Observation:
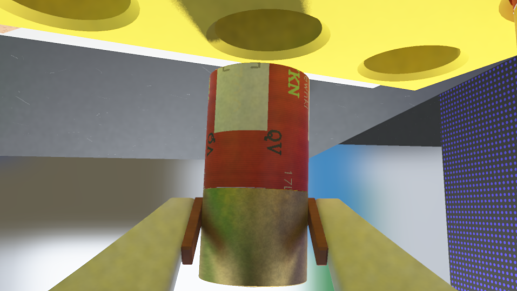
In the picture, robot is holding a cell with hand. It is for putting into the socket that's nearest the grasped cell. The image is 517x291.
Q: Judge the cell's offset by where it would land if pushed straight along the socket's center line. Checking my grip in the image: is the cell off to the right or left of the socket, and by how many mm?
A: Left, 2.2 mm

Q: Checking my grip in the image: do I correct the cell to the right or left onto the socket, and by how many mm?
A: Right, 2.2 mm

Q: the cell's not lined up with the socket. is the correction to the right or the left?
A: to the right

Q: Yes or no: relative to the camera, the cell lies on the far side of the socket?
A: Yes

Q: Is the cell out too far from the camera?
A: Yes

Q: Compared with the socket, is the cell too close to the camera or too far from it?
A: Too far

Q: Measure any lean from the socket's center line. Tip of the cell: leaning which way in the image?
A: Right

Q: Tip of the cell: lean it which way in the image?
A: Left
